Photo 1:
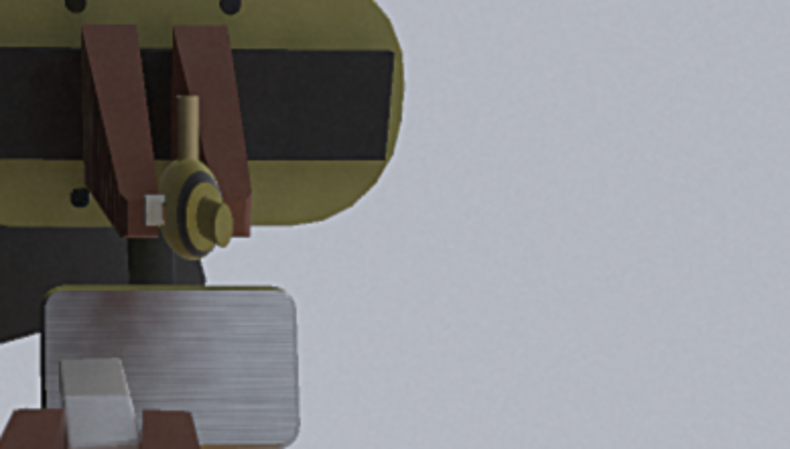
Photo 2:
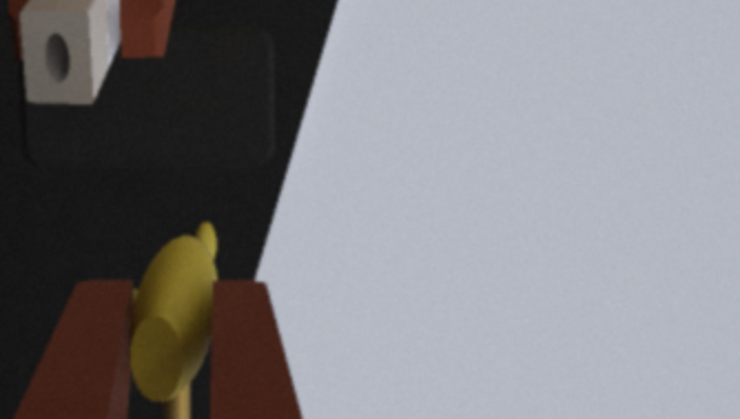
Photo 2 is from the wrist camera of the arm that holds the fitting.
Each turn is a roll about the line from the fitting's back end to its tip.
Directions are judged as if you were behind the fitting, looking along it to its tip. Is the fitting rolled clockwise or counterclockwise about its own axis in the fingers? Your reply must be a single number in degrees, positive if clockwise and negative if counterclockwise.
0
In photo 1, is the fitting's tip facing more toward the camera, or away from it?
Toward
